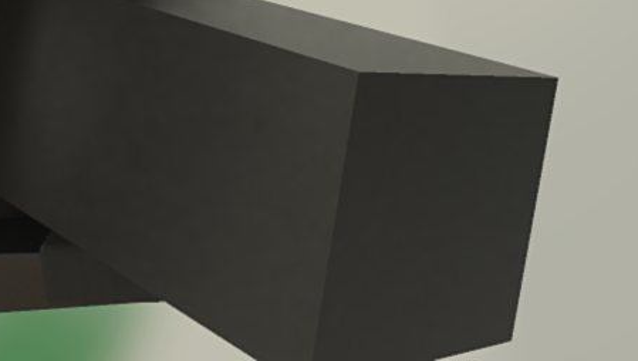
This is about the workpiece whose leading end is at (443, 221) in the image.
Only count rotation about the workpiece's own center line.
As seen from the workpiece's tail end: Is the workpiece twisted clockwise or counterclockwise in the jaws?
counterclockwise
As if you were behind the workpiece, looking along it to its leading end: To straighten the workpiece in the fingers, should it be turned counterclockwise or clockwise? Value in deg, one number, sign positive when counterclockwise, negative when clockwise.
-14.3
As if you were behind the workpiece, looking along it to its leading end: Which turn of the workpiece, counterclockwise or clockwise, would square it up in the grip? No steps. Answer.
clockwise
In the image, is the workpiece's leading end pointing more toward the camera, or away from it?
toward
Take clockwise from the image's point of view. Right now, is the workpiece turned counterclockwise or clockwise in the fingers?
clockwise
